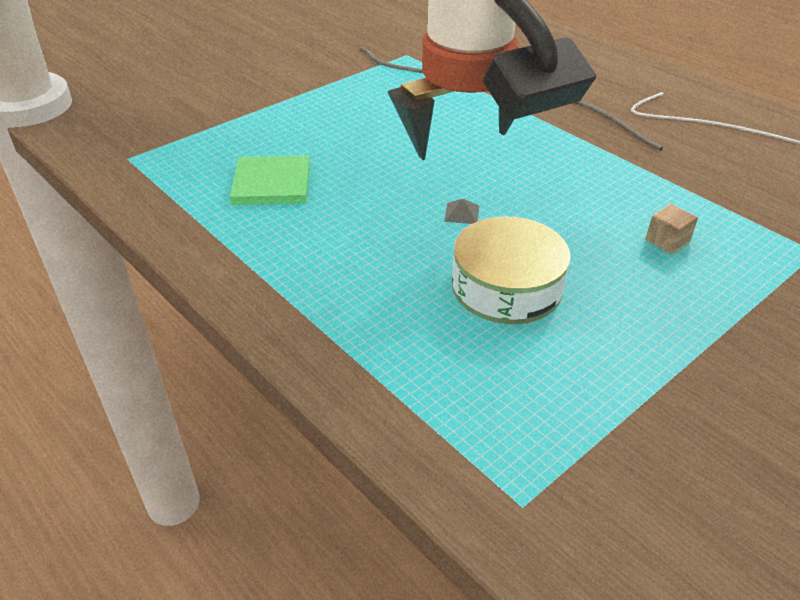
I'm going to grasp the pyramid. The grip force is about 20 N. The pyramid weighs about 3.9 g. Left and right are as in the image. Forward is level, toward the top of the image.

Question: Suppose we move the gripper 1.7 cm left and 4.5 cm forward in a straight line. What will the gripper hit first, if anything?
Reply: Nothing
